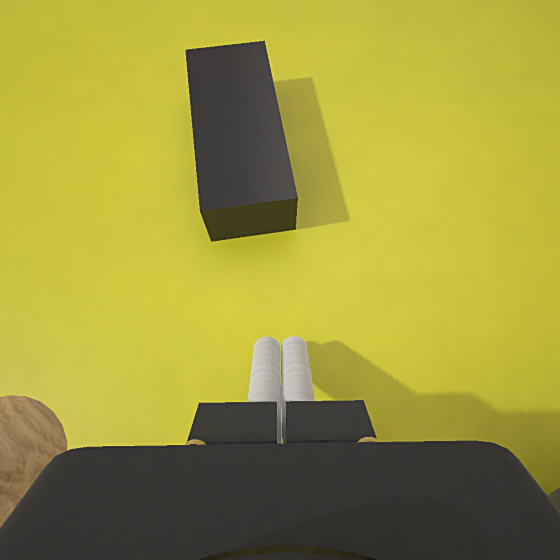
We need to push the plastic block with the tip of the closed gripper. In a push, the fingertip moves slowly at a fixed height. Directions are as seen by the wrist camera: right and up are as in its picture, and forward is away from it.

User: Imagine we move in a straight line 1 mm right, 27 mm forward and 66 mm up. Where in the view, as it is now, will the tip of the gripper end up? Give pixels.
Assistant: [282, 185]

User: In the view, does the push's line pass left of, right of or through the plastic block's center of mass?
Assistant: Right of it

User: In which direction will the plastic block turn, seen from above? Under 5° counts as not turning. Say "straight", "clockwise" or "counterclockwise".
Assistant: counterclockwise
